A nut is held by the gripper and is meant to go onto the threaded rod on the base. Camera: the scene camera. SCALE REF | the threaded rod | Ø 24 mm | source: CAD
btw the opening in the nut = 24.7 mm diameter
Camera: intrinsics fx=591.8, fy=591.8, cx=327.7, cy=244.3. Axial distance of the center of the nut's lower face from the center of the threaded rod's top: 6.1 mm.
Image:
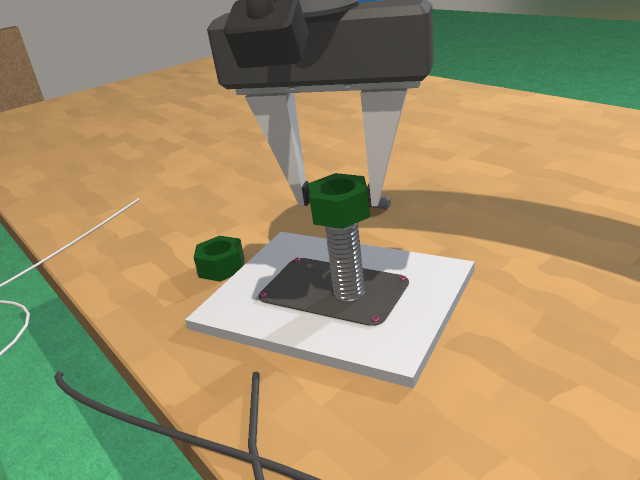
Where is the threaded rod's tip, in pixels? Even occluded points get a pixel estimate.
(340, 220)

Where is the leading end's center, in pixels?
(340, 213)

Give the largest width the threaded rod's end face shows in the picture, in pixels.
31

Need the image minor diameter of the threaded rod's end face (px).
14

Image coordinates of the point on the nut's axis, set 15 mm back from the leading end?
(338, 193)

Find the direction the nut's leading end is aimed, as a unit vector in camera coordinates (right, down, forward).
[0.12, 0.85, 0.51]

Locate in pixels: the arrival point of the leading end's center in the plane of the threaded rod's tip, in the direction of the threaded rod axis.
(341, 221)

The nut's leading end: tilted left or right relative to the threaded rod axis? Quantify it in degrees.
0°

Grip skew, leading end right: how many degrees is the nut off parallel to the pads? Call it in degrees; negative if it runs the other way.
0

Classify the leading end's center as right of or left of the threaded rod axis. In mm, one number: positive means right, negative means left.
0

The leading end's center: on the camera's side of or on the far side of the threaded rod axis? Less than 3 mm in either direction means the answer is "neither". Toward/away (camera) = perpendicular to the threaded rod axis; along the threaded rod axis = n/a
neither
